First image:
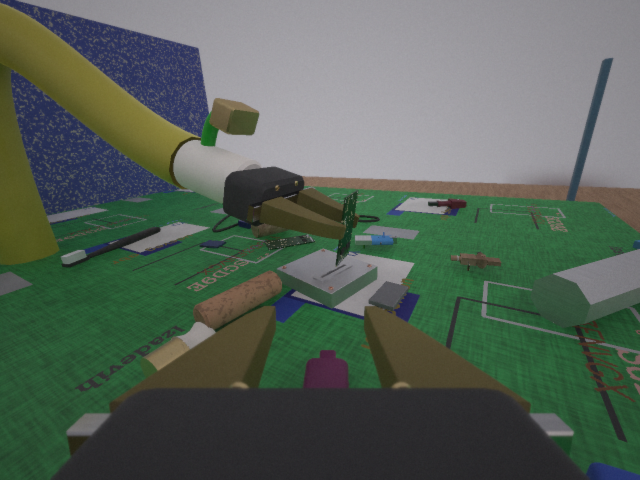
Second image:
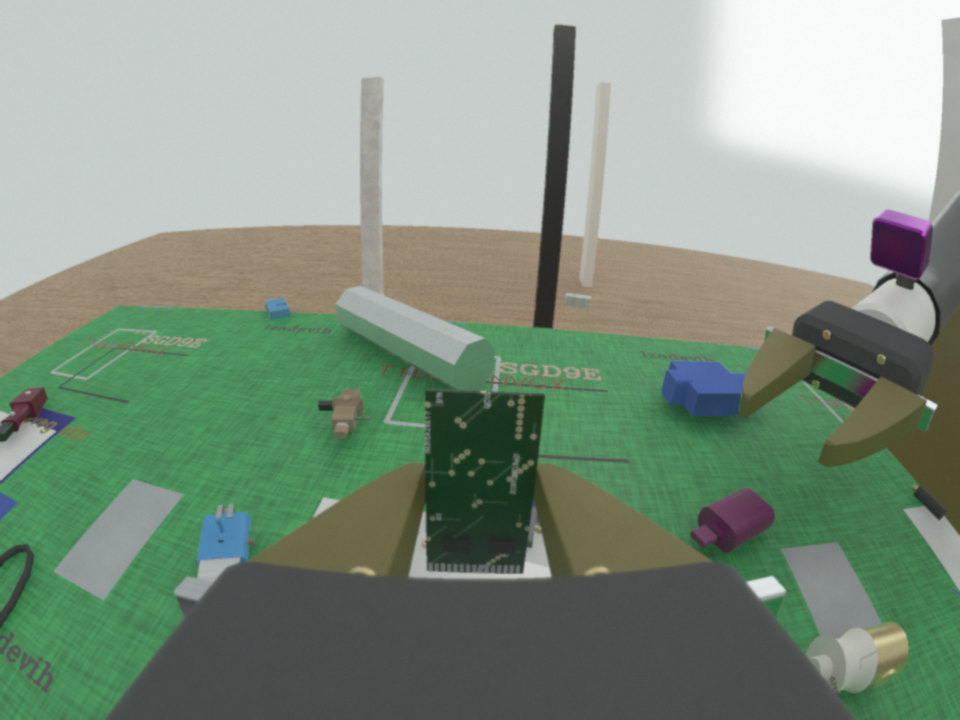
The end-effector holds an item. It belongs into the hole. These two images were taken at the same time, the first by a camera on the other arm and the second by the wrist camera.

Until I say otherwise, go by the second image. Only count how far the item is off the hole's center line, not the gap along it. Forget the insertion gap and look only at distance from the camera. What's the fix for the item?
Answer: Move it toward the camera.

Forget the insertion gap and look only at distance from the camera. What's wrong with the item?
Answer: Too far from the camera.

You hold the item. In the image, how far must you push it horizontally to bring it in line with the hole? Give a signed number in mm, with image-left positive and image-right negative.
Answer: -6.7 mm

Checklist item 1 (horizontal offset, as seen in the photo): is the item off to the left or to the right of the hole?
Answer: Left

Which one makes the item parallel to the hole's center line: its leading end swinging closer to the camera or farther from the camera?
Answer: Farther

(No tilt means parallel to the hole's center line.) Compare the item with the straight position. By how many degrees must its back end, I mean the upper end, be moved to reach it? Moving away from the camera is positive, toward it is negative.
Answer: -9°

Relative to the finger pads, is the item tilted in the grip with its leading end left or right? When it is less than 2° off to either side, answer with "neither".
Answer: Left

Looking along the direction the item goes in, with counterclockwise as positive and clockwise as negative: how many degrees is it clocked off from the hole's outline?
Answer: 19°

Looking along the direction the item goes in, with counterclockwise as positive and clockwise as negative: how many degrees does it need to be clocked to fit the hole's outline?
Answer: -19°

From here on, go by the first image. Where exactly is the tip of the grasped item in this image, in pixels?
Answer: (342, 259)

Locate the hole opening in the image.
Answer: (333, 270)

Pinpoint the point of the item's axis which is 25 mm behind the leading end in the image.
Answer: (345, 235)

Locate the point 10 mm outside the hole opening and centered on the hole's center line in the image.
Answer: (333, 260)

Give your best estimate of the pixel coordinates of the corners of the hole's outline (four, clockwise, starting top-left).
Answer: (319, 276), (343, 264), (345, 265), (322, 277)

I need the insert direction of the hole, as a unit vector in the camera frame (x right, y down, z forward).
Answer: [0.04, 0.94, 0.35]

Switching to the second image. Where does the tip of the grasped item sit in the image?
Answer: (475, 572)

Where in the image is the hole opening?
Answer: (492, 604)

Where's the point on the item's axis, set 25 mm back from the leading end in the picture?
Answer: (478, 511)

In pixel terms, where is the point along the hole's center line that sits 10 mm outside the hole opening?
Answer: (494, 587)

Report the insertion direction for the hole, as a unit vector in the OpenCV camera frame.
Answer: [-0.04, 0.90, 0.44]

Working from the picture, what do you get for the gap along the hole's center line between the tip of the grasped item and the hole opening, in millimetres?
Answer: 9.4

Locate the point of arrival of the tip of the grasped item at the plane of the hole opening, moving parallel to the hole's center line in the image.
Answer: (474, 588)

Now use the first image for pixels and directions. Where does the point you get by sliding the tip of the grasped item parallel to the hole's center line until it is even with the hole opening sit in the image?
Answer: (342, 268)
